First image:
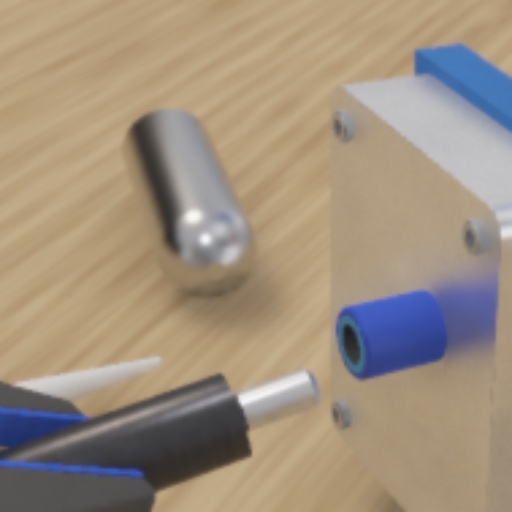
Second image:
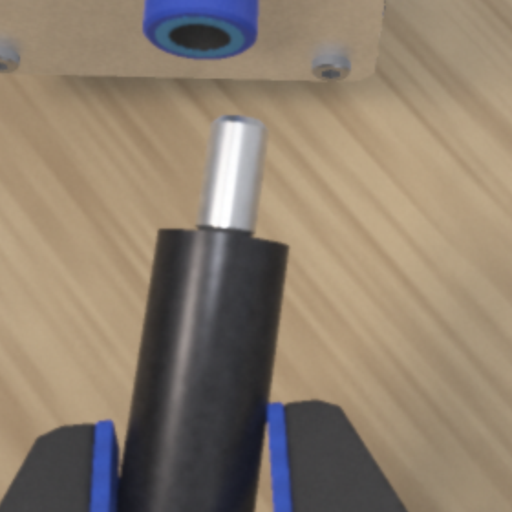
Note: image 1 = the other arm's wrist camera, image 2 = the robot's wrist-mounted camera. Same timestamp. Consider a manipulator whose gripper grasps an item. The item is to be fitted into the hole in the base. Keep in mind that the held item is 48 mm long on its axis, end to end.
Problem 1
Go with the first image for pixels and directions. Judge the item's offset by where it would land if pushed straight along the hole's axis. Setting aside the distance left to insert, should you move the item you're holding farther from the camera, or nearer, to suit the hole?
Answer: Farther

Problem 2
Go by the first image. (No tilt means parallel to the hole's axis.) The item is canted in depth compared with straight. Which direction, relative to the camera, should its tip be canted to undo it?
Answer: Away from the camera

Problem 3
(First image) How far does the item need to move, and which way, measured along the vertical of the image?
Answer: 4.3 mm toward the top

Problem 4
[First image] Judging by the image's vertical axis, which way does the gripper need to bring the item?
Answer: Up

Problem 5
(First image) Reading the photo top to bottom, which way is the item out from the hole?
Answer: Toward the bottom

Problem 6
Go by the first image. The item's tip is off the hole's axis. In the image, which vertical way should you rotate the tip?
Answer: Down

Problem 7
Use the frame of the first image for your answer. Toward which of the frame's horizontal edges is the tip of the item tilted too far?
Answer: Toward the top edge
